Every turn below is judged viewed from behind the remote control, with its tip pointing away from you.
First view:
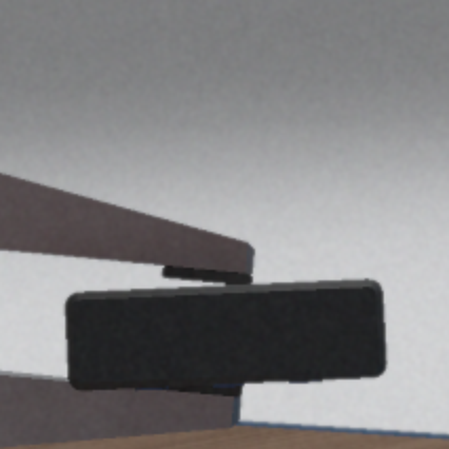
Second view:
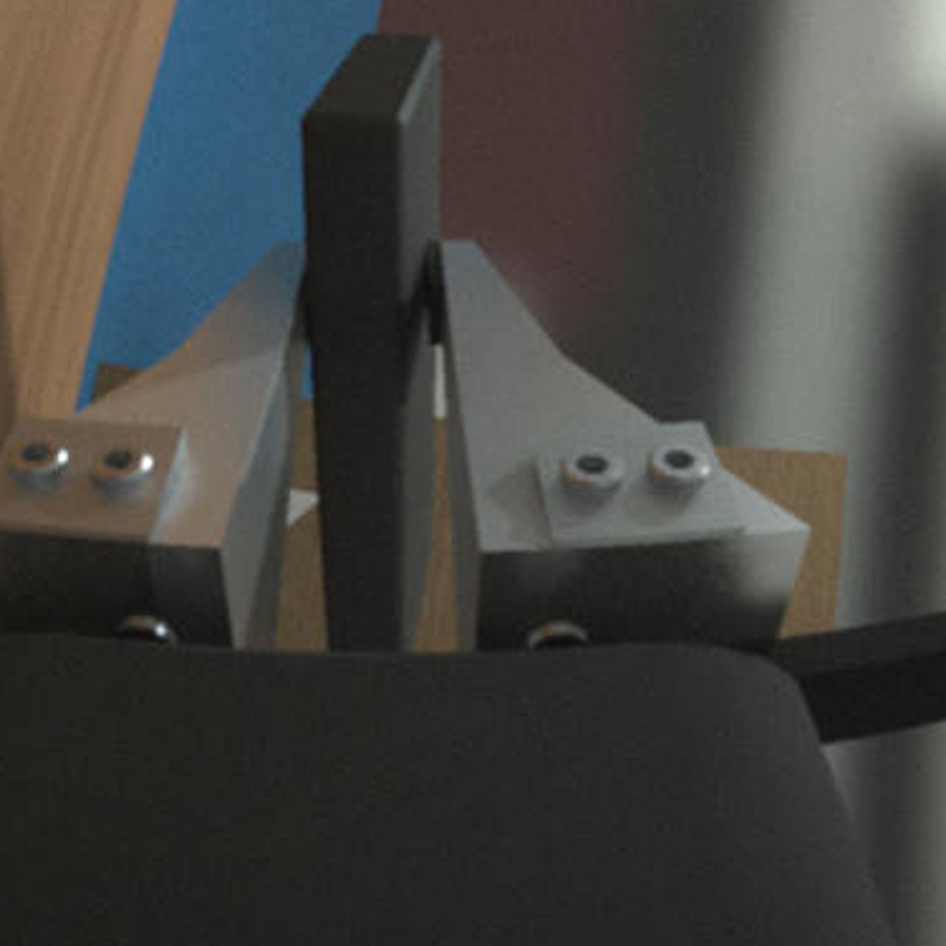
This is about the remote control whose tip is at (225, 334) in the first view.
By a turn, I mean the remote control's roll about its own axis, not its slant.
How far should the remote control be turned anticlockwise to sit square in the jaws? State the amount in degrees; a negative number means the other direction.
8
